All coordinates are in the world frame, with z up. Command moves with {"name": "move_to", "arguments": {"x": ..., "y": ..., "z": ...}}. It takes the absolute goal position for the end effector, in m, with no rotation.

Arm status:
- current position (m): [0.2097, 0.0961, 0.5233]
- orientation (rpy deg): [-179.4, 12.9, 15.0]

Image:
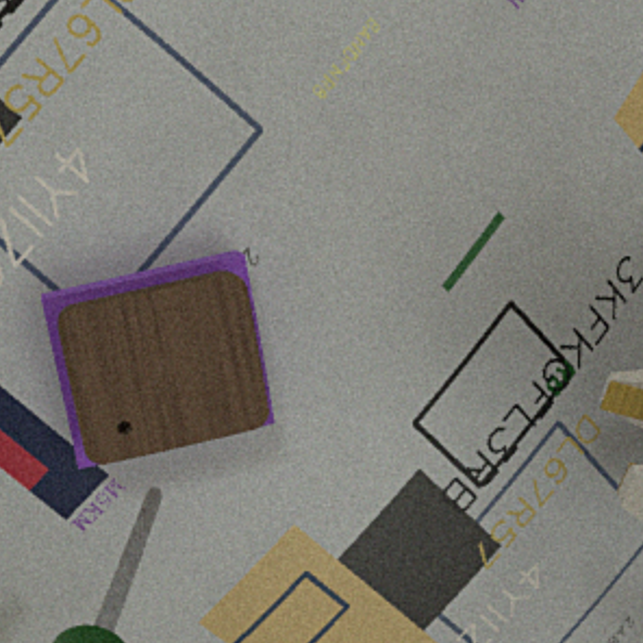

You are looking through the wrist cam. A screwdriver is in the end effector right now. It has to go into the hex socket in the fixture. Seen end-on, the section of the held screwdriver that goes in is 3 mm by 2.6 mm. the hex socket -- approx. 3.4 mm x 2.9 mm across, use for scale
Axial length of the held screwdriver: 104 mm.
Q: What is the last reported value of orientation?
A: [-179.4, 12.9, 15.0]
